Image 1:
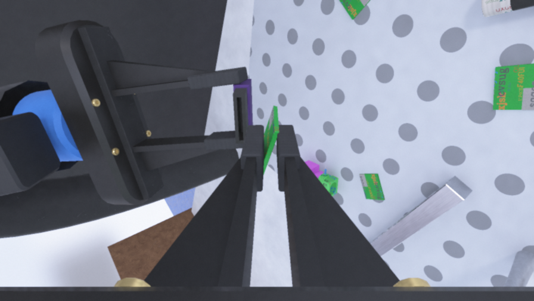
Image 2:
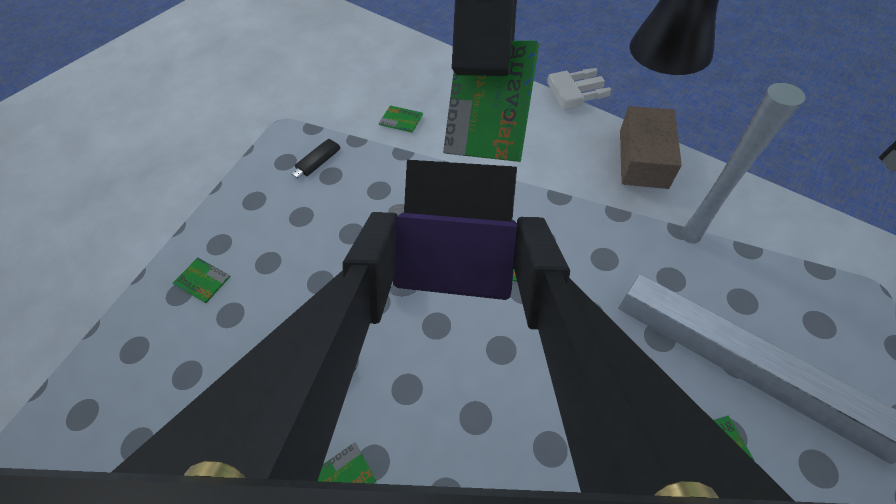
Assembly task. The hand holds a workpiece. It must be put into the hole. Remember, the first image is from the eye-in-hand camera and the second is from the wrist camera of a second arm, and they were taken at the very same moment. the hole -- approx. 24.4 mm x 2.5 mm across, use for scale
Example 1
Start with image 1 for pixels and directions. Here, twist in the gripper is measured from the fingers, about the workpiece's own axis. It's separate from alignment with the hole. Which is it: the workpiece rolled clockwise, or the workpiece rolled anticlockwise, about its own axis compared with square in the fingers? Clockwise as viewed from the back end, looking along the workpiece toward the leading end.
Clockwise

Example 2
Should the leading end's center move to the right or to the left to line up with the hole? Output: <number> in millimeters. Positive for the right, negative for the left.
-15.6

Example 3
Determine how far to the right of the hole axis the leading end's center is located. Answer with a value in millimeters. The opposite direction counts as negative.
+15.6

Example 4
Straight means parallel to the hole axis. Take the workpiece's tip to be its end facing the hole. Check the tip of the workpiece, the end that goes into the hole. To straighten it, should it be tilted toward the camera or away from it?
Away from it

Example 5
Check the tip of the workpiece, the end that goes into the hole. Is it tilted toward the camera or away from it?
Toward the camera

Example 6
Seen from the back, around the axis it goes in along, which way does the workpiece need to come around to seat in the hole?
Counterclockwise

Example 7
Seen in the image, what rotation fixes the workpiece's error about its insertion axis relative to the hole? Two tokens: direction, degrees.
anticlockwise 18
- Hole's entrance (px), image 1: x=240, y=119
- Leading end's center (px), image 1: x=268, y=126
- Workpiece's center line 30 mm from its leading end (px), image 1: x=268, y=153
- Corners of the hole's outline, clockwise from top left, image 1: x=236, y=97, x=241, y=97, x=243, y=140, x=239, y=140
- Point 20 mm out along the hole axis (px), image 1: x=236, y=133
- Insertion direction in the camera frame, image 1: [0.01, -0.42, 0.91]
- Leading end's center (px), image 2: x=480, y=157
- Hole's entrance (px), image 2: x=462, y=163
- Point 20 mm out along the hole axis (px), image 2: x=468, y=83
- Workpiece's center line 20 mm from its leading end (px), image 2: x=490, y=86
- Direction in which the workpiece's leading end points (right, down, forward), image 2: [-0.13, 0.98, 0.16]
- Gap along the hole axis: 2.7 mm
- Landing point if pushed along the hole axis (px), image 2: x=479, y=167
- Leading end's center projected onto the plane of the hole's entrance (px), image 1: x=268, y=124
